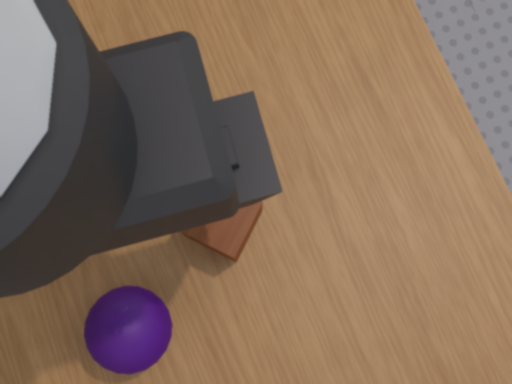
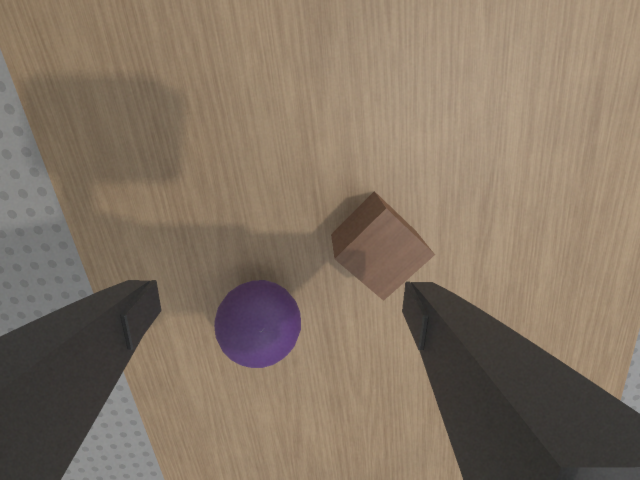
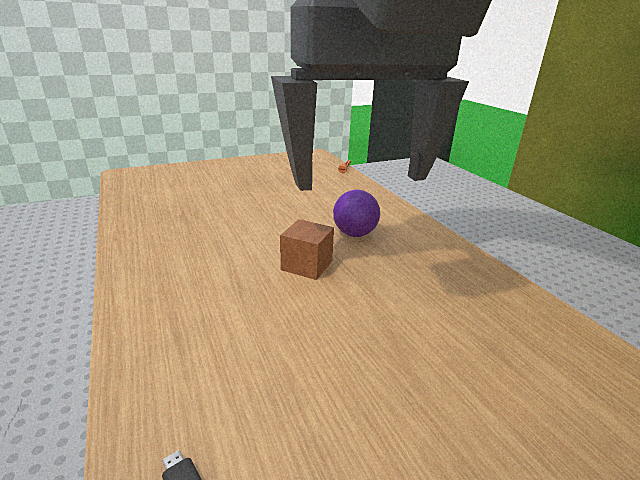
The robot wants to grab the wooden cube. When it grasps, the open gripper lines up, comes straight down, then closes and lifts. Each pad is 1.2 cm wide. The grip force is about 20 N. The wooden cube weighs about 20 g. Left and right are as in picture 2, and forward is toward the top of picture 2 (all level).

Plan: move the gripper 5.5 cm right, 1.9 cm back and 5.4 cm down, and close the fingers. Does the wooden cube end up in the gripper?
No

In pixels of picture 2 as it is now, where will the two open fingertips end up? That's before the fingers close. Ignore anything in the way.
[317, 272] and [481, 273]

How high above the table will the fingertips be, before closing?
1.5 cm
